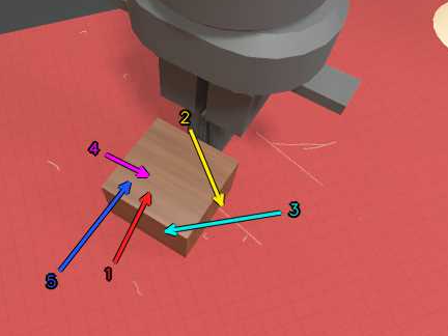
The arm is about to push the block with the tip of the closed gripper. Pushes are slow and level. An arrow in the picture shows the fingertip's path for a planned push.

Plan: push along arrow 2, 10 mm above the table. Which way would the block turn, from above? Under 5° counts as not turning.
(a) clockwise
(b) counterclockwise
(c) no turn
a
